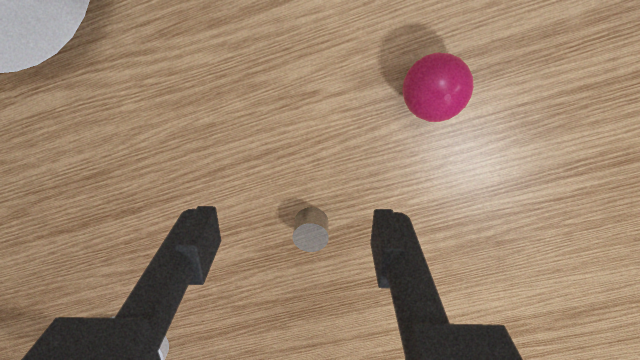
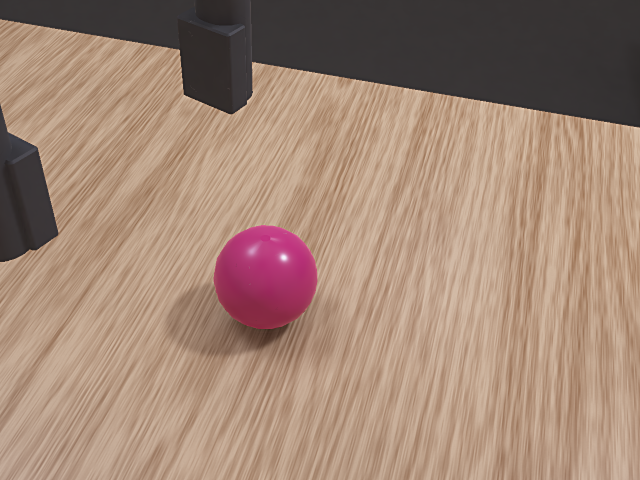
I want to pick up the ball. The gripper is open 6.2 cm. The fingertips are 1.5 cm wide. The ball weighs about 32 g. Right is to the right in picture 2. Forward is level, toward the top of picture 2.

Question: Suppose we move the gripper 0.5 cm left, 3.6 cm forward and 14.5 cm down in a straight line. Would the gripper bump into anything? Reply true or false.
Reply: true
